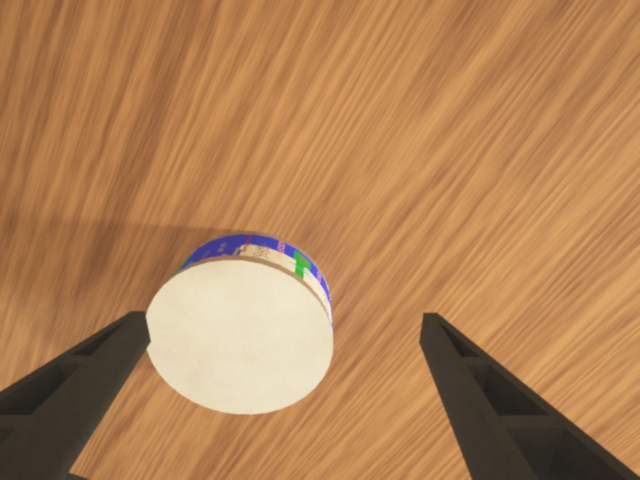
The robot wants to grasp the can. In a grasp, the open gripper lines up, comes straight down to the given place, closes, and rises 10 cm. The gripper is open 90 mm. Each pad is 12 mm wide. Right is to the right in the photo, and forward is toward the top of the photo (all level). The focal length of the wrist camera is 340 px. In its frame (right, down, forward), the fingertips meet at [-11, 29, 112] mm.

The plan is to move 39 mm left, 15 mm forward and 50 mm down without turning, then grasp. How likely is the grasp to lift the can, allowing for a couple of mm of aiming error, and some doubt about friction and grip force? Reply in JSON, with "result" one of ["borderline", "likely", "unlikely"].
{"result": "unlikely"}

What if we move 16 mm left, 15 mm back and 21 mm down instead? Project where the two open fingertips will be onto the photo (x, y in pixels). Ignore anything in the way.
[139, 326] and [362, 327]

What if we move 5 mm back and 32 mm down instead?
[185, 290] and [398, 291]

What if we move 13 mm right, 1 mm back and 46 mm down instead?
[223, 267] and [419, 268]

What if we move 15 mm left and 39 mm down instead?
[156, 272] and [362, 273]

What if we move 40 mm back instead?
[168, 417] and [409, 417]

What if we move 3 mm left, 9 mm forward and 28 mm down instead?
[169, 265] and [397, 266]

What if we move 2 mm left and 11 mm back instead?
[146, 354] and [410, 355]
